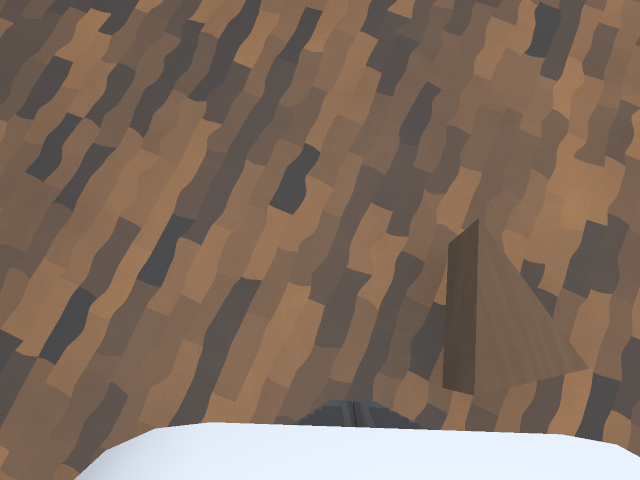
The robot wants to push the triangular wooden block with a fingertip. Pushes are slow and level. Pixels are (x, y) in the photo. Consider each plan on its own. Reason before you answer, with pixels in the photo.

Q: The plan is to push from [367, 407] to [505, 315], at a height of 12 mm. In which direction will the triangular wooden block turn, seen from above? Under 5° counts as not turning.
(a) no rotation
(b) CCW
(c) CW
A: Center of mass: [491, 327]
The line of the push goes through the center of mass.
The fingertip meets that side 38° from head-on, so it slides along it, and the force ends up right of the center of mass.
That turns it counterclockwise.
Answer: b

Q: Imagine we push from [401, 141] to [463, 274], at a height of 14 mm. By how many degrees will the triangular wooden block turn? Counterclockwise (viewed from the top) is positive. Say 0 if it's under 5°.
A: Center of mass: [491, 327]
The line of the push goes through the center of mass.
The fingertip meets that side 63° from head-on, so it slides along it, and the force ends up left of the center of mass.
That turns it clockwise.
Answer: -14

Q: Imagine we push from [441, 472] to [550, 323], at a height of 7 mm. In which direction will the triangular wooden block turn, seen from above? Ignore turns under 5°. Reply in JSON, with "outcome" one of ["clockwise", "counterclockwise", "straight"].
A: Center of mass: [491, 327]
Looking along the push, its line passes 19 mm right of the center of mass.
Pushing on the right turns it counterclockwise.
Answer: {"outcome": "counterclockwise"}
